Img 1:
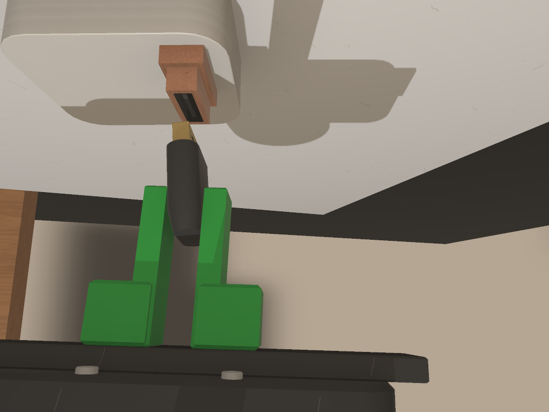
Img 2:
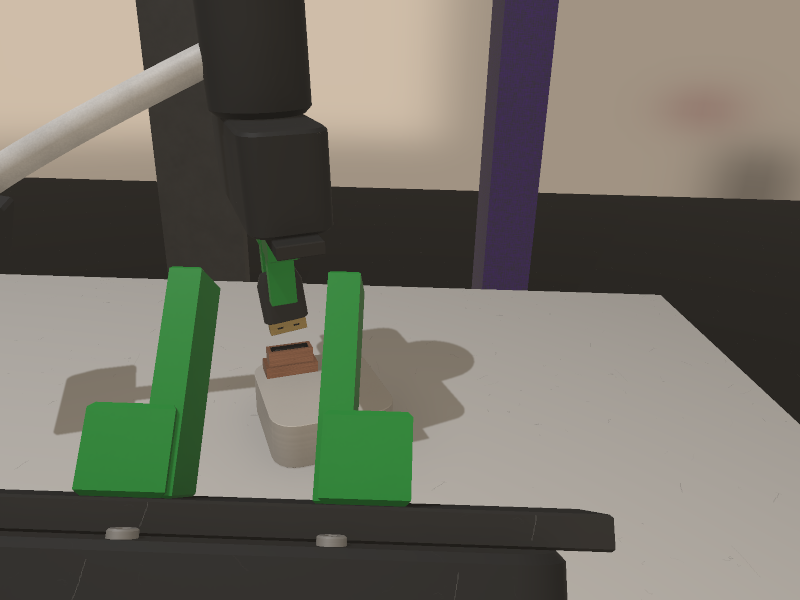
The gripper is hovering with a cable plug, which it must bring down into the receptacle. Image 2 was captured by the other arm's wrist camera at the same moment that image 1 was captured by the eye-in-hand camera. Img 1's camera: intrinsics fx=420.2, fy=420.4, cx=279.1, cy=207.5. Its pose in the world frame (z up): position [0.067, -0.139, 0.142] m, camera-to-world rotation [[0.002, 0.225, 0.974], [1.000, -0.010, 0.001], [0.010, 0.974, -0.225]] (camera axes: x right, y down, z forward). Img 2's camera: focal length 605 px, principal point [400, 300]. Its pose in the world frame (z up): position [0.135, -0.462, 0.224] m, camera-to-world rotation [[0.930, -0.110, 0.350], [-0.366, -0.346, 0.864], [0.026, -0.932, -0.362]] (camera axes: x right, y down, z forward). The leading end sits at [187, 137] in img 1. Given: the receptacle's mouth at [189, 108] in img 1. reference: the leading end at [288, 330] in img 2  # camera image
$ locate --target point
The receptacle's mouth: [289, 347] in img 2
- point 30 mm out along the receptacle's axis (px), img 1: [185, 199]
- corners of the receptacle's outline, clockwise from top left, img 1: [173, 93], [191, 93], [203, 121], [187, 122]
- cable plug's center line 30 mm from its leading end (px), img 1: [190, 228]
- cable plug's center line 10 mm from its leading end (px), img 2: [285, 312]
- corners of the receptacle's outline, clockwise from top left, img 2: [269, 347], [306, 342], [309, 346], [271, 351]
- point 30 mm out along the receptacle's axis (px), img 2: [287, 294]
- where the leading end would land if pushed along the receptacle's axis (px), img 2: [289, 347]
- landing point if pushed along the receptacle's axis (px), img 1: [188, 108]

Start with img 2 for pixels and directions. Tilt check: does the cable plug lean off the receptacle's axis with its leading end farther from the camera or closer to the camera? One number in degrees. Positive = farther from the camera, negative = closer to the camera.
-4

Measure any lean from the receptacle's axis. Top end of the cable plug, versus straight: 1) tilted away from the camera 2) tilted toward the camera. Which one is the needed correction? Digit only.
2
